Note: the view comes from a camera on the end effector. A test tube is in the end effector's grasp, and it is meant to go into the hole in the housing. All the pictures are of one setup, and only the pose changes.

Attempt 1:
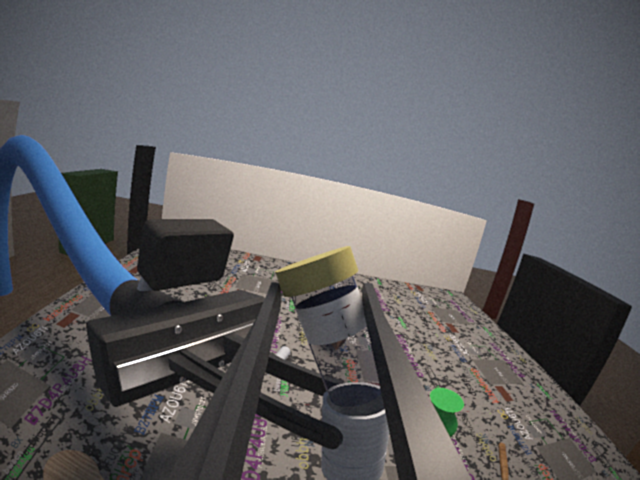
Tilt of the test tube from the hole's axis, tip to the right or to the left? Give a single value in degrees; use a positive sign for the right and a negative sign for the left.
+20

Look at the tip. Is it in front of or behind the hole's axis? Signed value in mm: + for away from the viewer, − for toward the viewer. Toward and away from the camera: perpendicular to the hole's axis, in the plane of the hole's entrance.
+0.5

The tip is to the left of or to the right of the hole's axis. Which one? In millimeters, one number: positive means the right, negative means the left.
+0.4

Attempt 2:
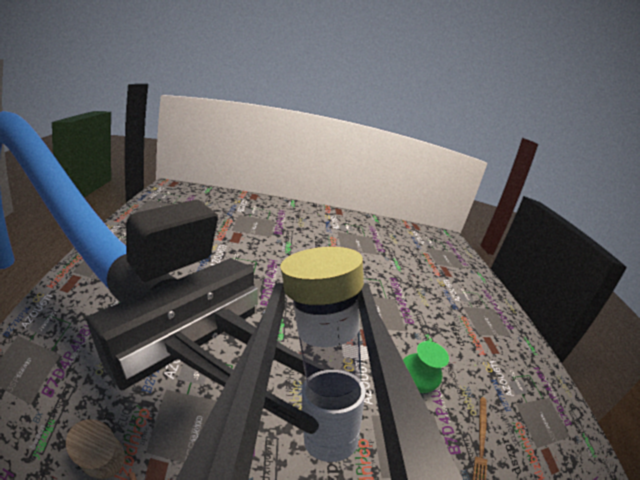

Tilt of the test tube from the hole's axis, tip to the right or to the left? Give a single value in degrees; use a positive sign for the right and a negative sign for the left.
+6

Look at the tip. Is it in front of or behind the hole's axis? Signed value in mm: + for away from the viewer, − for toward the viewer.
+0.4

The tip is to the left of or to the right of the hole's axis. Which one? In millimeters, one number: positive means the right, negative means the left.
+0.1

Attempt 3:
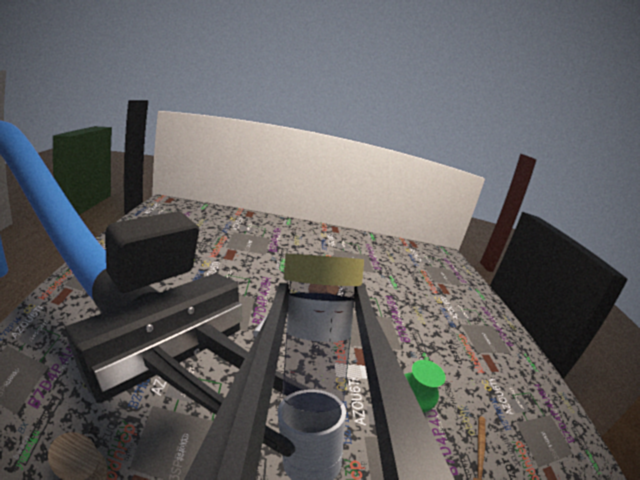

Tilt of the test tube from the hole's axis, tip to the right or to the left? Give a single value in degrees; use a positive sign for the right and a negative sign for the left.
-5

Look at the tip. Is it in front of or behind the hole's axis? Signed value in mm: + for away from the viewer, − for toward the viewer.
-4.0

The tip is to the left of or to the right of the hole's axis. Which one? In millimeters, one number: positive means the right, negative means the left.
+0.8
